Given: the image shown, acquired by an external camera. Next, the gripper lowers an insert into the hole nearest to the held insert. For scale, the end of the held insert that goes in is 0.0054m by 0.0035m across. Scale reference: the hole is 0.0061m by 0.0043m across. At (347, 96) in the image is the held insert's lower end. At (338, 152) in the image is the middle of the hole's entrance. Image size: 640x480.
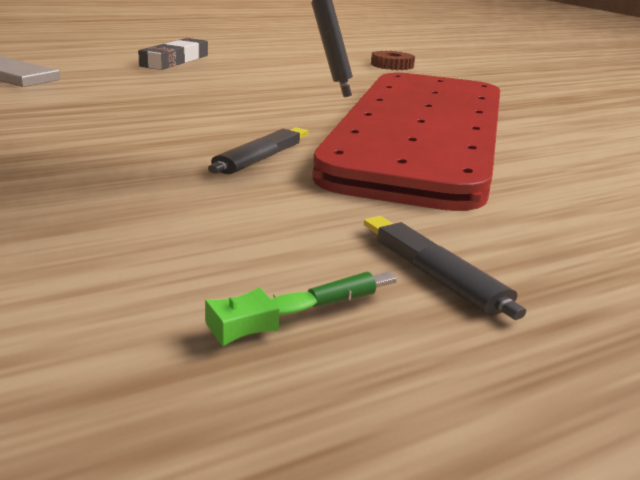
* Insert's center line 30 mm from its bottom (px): (328, 26)
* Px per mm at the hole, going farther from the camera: 0.7
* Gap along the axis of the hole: 24.9 mm
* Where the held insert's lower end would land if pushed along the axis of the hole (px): (343, 151)
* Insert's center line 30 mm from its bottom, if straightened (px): (353, 23)
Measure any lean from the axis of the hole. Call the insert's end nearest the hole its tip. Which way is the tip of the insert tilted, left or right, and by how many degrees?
Right, 20 degrees
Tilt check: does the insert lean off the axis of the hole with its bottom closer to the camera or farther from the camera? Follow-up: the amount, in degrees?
Closer, 4 degrees
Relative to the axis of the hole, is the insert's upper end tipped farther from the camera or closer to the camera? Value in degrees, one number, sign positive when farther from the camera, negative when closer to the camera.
+4
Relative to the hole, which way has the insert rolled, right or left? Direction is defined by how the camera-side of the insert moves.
Right
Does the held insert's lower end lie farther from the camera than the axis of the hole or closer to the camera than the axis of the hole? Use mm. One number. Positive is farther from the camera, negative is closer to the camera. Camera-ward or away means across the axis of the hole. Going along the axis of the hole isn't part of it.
+2.0
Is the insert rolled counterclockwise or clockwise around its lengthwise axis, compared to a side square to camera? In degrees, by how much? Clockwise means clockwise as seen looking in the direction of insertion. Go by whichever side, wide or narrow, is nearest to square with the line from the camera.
Unclear from this view: probably between 9 degrees clockwise and 28 degrees counterclockwise. A closer look or another angle would help.
